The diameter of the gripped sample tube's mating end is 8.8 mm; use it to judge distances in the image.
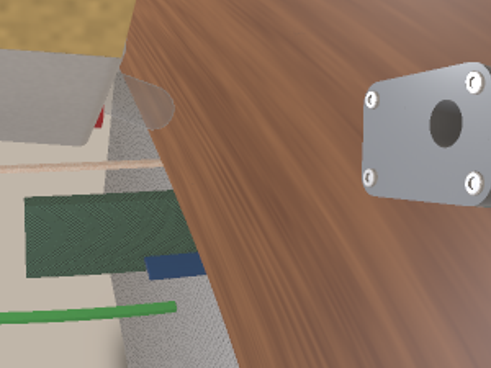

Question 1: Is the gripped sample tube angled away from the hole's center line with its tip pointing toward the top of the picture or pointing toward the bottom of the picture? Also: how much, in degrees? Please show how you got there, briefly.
Tip at (172, 115)
10 mm back along its center line: (126, 98)
If it were straight, that would be at (124, 111)
The difference has a component of 13.0 px toward the top of the picture
At about 5.0 px/mm, that's 13.0 / 5.0 = 2.6 mm
Its rear end leans asin(2.6 / 10) = 15° that way, so its tip points toward the bottom of the picture
Answer: 15° down
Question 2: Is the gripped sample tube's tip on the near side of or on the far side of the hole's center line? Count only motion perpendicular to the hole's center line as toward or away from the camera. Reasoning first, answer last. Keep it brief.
Tip at (172, 115), hole at (445, 123)
Gap along the axis ≈ 77.9 mm
Pushed straight in, it lands at (431, 145)
Its miss has a component of 12.0 px to the far side
Scale that way ≈ 2.6 px/mm
Offset = 12.0 / 2.6 = 4.6 mm
Answer: far side
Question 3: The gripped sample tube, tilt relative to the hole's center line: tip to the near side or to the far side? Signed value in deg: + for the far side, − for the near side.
-14
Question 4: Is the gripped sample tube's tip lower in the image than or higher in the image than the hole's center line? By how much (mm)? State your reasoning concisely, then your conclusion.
Tip at (172, 115), hole at (445, 123)
Gap along the axis ≈ 77.9 mm
Pushed straight in, it lands at (431, 145)
Its miss has a component of 23.5 px toward the bottom of the picture
Scale that way ≈ 3.86 px/mm
Offset = 23.5 / 3.86 = 6.1 mm
Answer: 6.1 mm lower
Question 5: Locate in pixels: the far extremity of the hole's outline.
(429, 121)
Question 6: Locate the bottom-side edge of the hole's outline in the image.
(442, 147)
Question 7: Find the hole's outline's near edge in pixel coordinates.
(462, 125)
